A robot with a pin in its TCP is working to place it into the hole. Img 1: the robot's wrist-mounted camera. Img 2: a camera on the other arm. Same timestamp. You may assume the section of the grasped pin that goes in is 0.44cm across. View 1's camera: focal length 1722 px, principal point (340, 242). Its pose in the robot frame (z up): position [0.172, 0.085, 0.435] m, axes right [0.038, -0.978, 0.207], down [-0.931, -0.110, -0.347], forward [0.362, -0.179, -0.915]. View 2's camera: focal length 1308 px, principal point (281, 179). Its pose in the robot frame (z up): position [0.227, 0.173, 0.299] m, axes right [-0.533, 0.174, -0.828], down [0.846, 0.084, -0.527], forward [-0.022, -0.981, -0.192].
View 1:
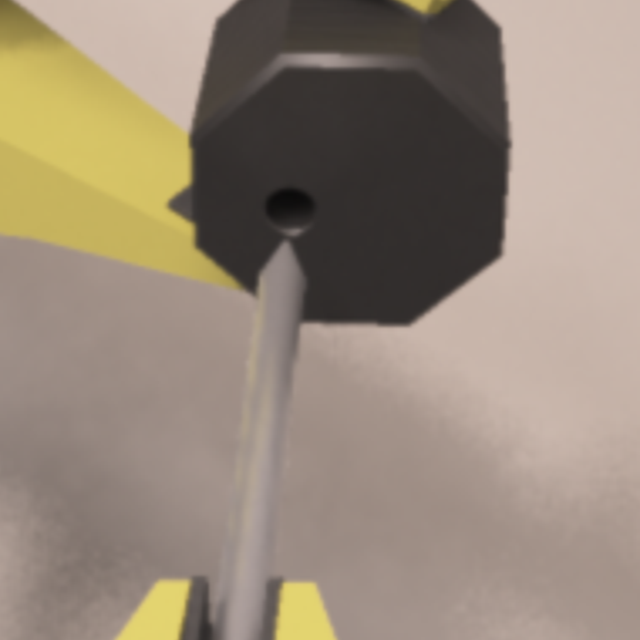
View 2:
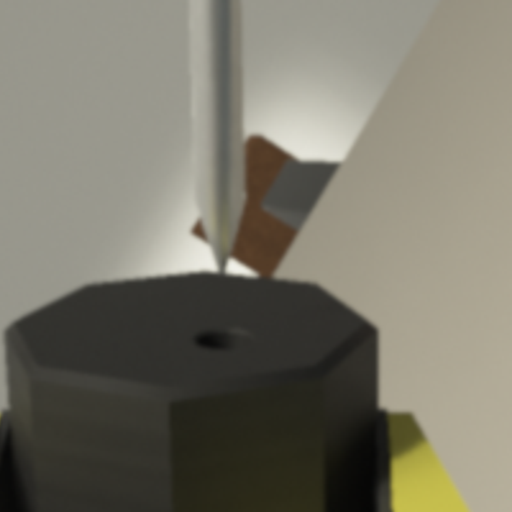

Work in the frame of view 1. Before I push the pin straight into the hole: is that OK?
Yes. It's lined up and straight, so slide it straight in.
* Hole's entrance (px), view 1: (290, 210)
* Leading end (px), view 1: (286, 243)
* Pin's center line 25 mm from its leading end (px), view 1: (268, 399)
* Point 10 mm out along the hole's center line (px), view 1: (283, 264)
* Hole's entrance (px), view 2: (223, 338)
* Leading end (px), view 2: (221, 272)
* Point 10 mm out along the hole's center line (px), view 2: (221, 230)
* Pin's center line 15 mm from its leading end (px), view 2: (217, 104)
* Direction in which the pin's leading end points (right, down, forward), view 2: [0.01, 0.98, 0.22]
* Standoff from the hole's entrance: 6.2 mm
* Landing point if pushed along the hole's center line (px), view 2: (223, 338)
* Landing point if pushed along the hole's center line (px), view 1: (290, 210)

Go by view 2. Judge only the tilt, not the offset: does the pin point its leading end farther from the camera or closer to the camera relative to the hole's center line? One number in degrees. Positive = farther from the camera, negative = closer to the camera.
0
